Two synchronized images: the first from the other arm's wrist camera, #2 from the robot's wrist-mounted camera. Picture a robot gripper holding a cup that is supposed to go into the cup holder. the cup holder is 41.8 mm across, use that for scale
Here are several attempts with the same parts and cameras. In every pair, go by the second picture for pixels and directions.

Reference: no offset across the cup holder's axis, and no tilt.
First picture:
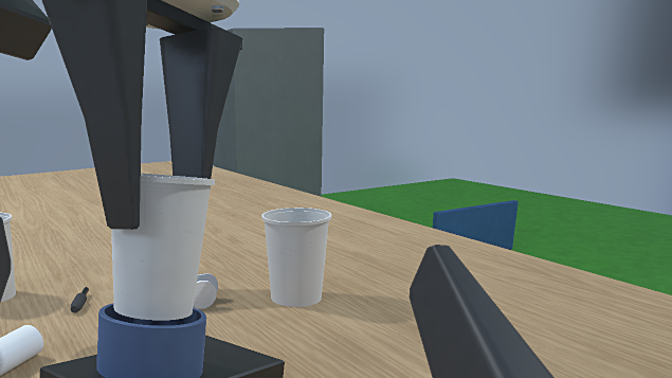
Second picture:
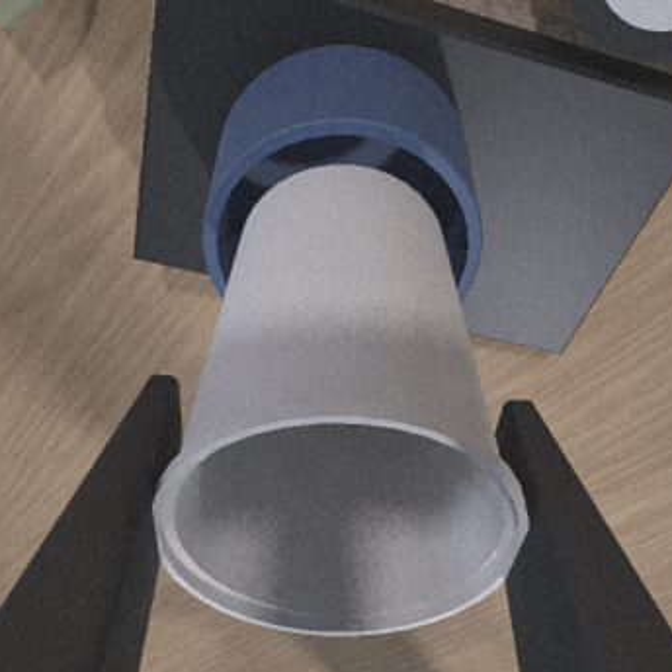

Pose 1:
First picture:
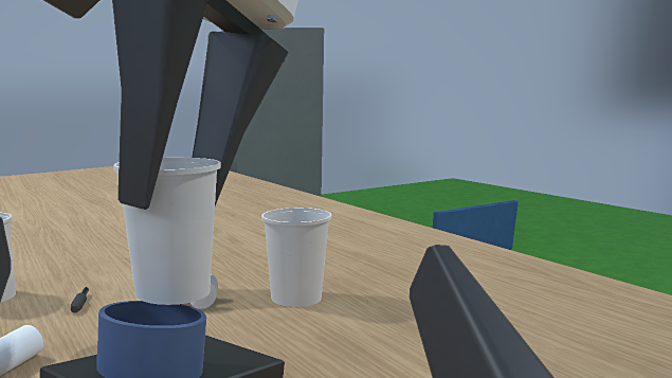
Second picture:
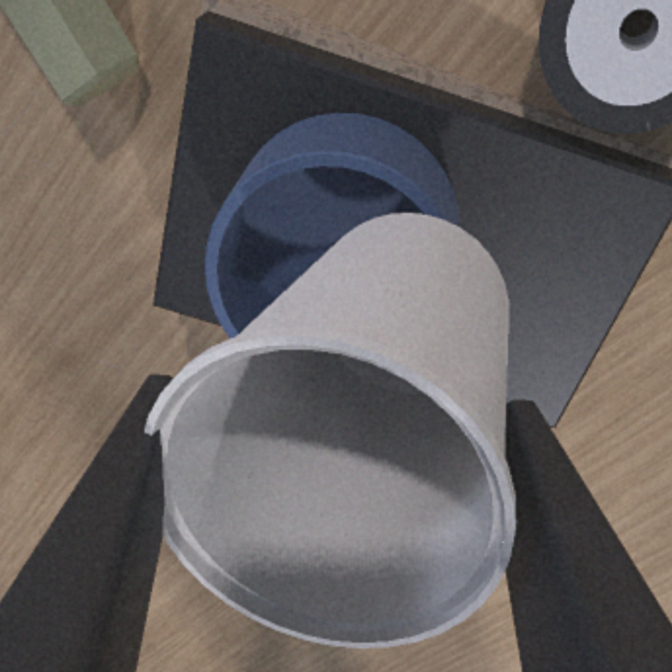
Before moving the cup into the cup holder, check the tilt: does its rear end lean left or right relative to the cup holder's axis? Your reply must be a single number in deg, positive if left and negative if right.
8.7
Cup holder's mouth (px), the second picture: x=331, y=285
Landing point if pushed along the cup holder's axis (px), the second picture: x=411, y=293

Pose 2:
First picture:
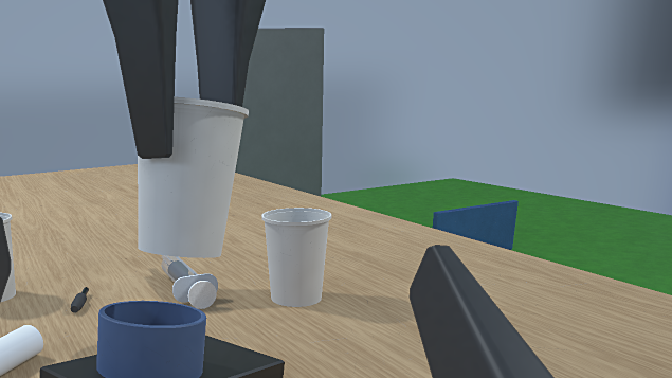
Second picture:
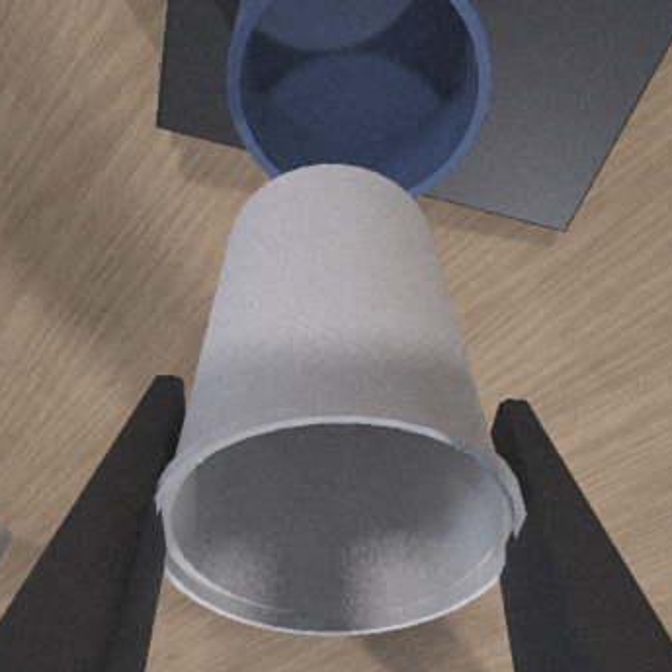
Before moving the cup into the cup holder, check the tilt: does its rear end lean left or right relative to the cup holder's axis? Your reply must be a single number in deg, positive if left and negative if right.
-1.7
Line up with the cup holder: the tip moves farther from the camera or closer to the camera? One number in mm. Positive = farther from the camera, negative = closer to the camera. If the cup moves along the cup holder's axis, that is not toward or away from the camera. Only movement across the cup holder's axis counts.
-13.8
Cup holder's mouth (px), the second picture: x=359, y=94
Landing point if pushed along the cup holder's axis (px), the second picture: x=333, y=167

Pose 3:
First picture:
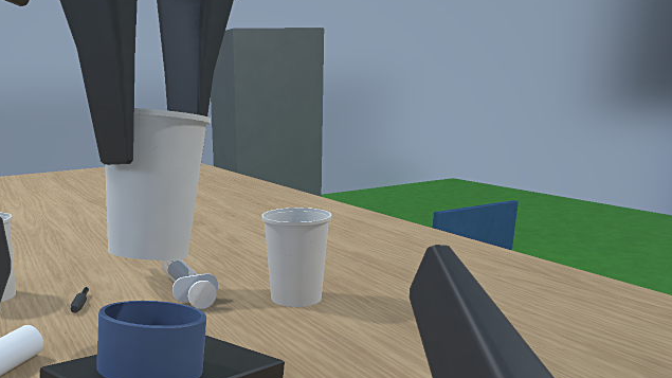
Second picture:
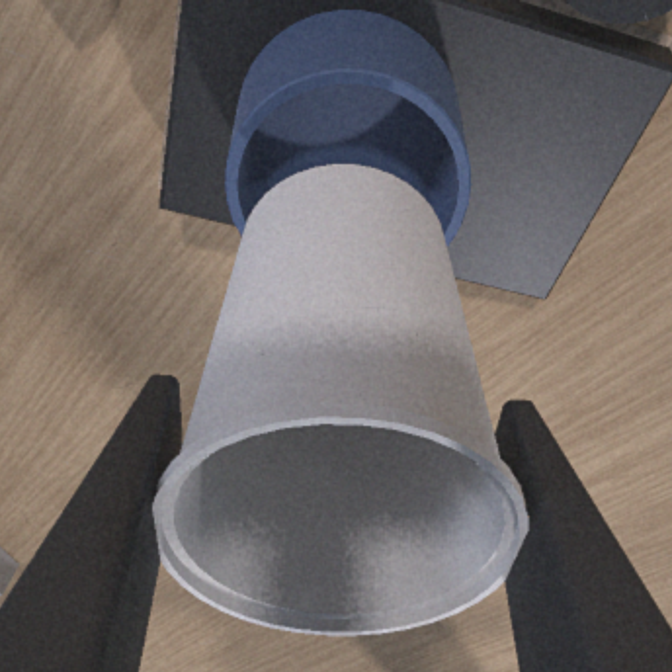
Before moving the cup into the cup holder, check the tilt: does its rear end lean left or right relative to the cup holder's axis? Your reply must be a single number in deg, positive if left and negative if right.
0.1
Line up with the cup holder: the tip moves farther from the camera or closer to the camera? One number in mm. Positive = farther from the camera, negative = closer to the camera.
3.7
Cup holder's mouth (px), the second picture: x=347, y=195
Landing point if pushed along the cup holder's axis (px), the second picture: x=344, y=176

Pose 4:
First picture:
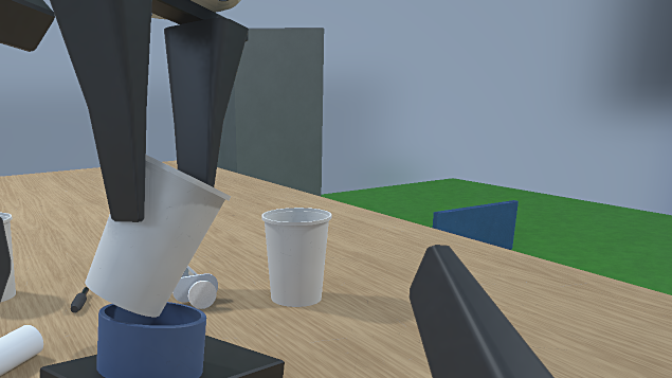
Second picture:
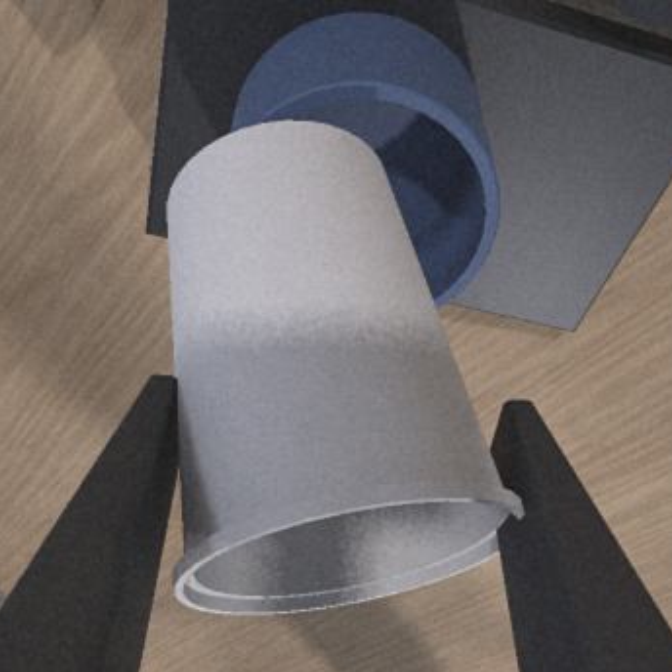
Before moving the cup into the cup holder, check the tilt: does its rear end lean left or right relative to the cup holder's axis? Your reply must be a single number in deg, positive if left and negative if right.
-12.5
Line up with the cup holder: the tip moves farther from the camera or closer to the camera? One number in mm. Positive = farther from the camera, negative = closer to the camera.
6.8
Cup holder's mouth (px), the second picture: x=358, y=224
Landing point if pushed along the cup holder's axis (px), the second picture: x=281, y=182

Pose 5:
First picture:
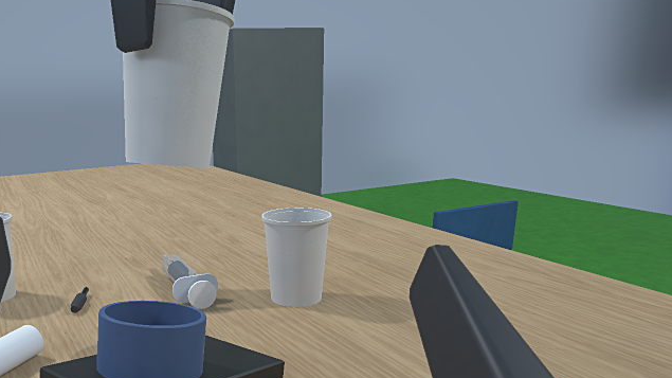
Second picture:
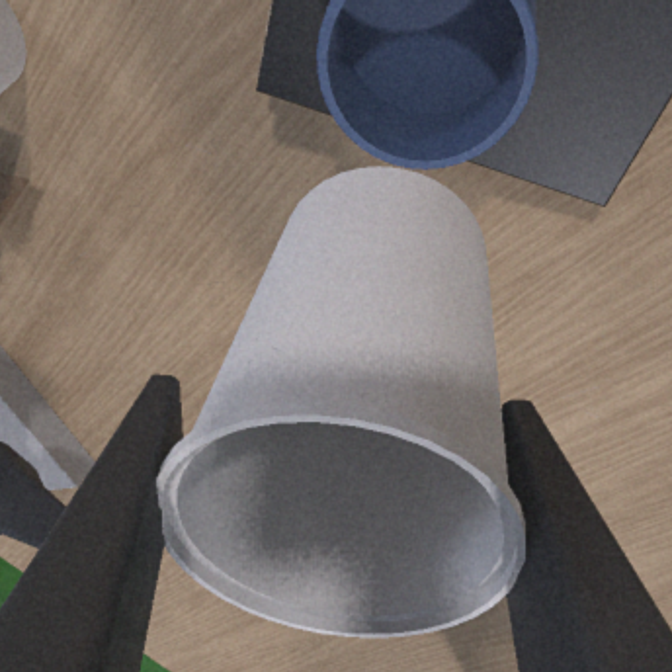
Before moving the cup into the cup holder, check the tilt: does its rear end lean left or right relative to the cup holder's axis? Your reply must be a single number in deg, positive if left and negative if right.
0.0
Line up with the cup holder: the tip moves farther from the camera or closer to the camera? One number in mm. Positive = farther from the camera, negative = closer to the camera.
-4.5
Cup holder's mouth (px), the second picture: x=425, y=68
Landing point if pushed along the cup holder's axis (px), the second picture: x=412, y=87
